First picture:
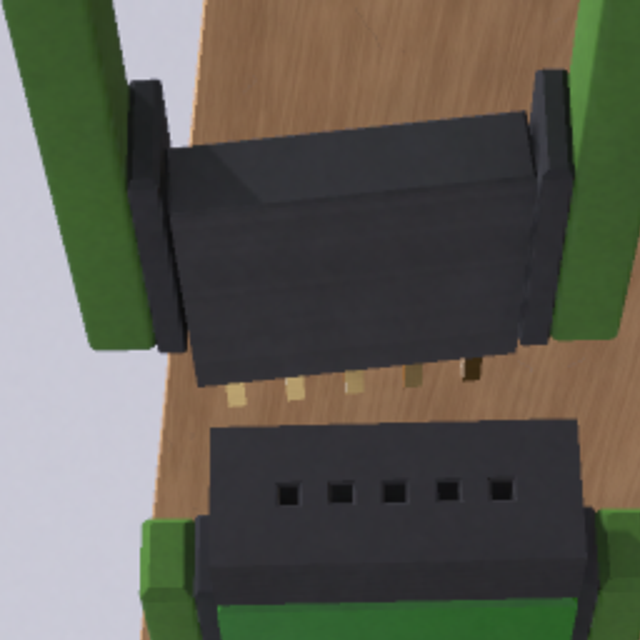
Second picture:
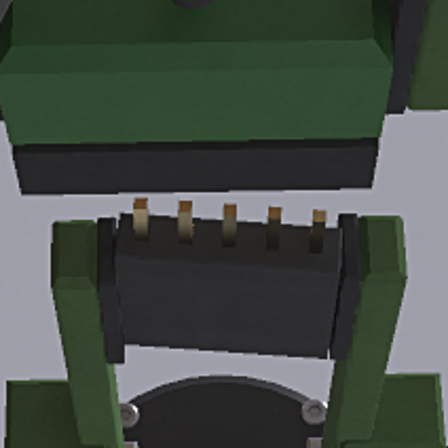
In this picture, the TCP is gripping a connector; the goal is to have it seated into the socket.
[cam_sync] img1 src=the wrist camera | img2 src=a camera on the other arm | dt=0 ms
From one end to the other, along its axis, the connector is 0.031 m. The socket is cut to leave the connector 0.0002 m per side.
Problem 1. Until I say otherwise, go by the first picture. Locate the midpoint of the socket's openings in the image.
(395, 491)
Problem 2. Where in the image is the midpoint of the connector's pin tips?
(353, 385)
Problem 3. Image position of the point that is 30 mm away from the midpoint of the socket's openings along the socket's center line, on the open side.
(396, 308)
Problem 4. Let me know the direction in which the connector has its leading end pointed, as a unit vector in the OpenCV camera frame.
[0.03, 0.35, 0.94]
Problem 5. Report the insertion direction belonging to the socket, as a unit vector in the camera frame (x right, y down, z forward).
[0.03, 0.39, 0.92]
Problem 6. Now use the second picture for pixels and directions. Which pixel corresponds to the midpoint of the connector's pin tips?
(229, 209)
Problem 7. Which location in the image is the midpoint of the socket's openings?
(195, 127)
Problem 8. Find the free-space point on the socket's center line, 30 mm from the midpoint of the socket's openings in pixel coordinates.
(198, 257)
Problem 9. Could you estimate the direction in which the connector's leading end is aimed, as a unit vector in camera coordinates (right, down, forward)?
[0.01, -0.40, -0.92]
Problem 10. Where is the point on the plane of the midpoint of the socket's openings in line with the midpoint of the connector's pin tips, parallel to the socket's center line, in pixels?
(230, 124)
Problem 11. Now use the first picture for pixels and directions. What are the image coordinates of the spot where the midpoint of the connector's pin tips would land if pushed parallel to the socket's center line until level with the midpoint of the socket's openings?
(356, 490)
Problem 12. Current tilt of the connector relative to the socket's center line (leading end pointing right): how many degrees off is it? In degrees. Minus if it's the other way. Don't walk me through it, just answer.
0
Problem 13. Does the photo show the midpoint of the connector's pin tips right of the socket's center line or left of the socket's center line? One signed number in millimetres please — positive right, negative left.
-4
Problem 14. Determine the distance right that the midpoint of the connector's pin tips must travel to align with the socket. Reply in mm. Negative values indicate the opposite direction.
4
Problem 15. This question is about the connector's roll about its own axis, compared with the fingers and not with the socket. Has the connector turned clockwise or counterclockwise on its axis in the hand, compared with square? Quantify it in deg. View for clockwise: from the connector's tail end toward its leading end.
6 deg counterclockwise
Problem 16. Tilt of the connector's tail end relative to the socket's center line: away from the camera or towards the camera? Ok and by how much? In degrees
2 deg towards
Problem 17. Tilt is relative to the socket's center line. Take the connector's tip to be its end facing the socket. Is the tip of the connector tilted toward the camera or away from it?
away
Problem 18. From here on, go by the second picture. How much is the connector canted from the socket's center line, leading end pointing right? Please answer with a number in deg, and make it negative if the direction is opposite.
0
